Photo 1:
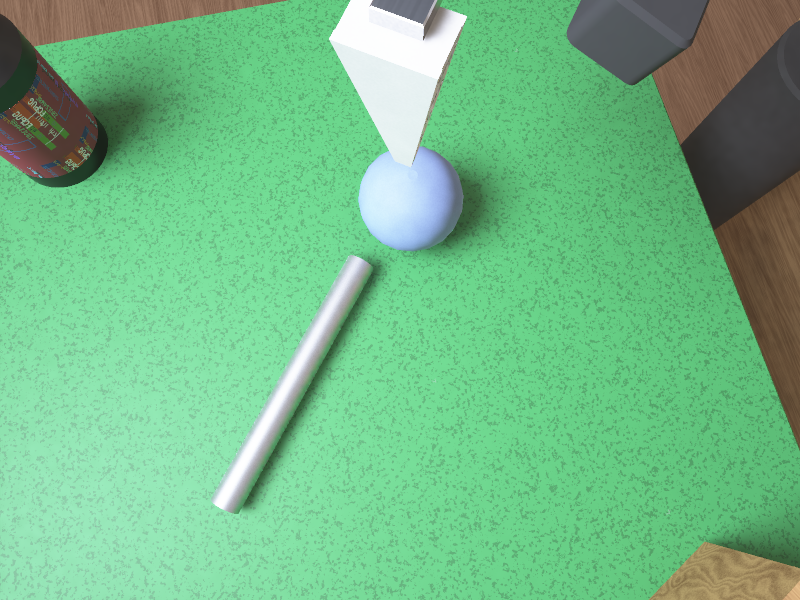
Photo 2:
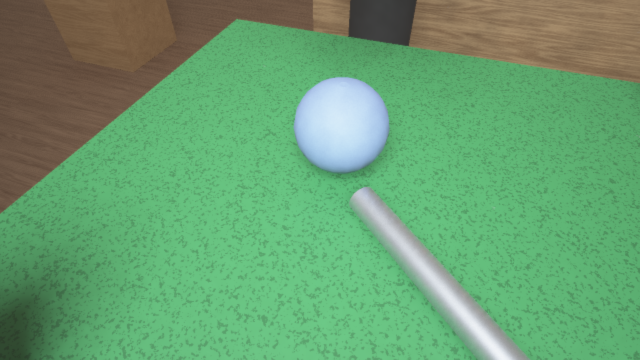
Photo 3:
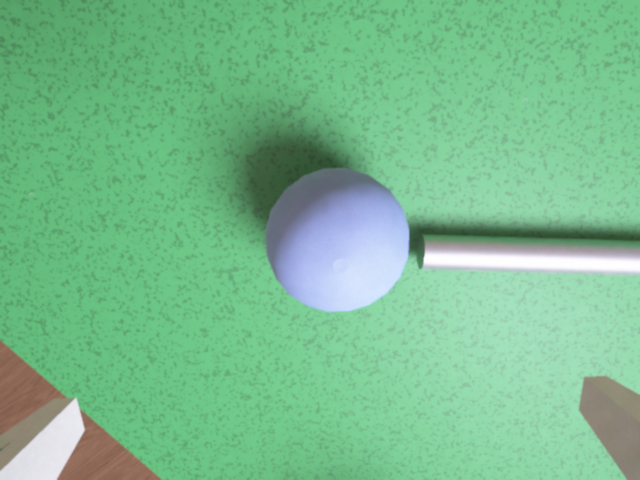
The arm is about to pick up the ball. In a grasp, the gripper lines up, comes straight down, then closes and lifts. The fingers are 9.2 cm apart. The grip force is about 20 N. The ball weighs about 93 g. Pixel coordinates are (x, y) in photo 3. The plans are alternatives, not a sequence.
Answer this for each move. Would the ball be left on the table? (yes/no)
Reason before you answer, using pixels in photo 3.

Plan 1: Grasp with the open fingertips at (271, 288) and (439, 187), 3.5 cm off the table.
Way in: clear.
The fingers overlap it by 3.2 cm from their tips.
Width at the pads: 6.6 cm
Once gripped, the pads press on it about 5° from head-on.
Weight: about 93 g
Center of mass: (336, 239), 0.4 cm horizontally from the middle of where it's gripped
The pads can hold that.
Answer: no

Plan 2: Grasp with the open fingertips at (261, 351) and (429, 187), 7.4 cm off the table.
Way in: clear.
Between the pads: nothing. They close 0.7 cm short of it.
Answer: yes

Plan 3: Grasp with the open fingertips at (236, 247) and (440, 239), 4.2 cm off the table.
Way in: clear.
The fingers overlap it by 2.5 cm from their tips.
Width at the pads: 6.3 cm
Once gripped, the pads press on it about 10° from head-on.
Weight: about 93 g
Center of mass: (336, 239), 0.1 cm horizontally from the middle of where it's gripped
The pads can hold that.
Answer: no
